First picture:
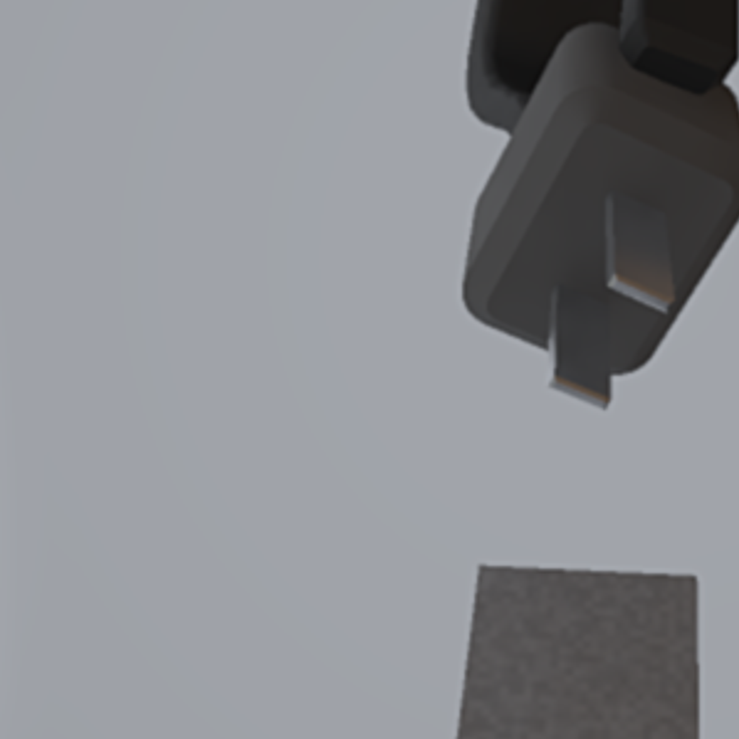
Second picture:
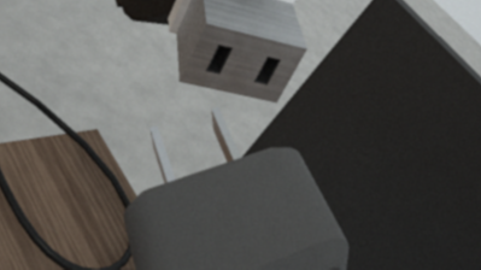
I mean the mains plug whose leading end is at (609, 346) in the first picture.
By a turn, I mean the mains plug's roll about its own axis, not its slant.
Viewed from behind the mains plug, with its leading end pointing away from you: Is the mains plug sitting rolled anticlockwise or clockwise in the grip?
anticlockwise
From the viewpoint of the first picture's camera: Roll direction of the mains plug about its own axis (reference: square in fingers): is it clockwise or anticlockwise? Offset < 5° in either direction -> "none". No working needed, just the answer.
none
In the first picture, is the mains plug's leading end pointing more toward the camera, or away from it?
toward
